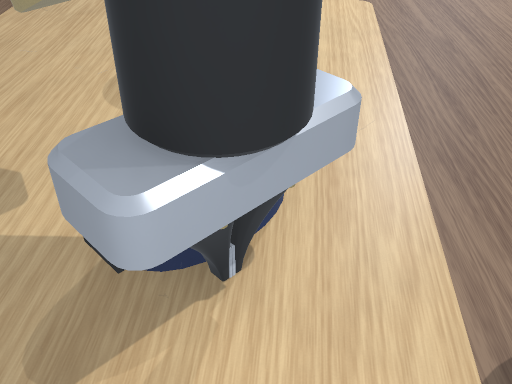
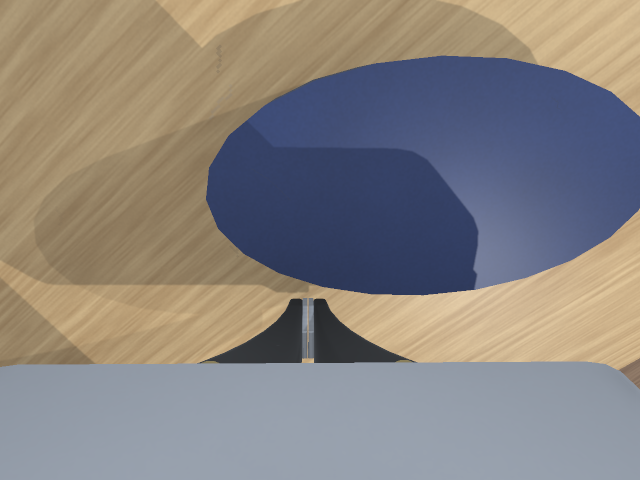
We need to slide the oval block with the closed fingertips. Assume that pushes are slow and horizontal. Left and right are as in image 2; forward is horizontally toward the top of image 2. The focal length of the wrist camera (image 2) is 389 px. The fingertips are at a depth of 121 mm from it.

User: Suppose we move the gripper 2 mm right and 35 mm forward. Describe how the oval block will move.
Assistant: It slides, and turns clockwise by about 20° (seen from above).

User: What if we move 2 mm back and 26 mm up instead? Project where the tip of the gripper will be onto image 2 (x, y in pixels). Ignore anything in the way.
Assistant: (307, 371)
